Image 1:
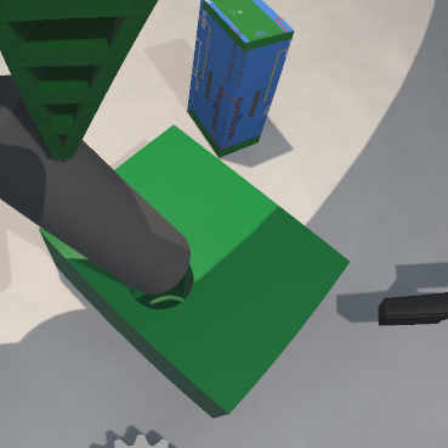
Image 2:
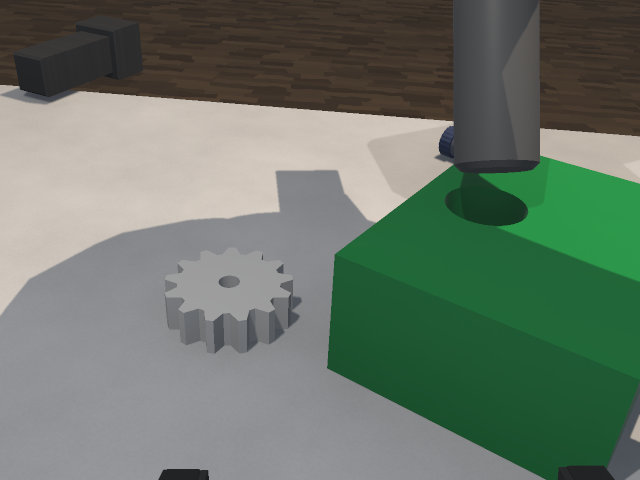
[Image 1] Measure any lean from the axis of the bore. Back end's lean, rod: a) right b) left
b
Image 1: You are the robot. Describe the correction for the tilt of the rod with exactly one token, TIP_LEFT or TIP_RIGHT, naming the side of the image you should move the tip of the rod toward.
TIP_LEFT
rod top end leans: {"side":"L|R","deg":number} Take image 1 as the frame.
{"side":"L","deg":31}
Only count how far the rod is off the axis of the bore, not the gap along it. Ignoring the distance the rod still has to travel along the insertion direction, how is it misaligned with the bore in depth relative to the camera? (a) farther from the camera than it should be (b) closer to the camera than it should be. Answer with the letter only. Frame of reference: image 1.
a
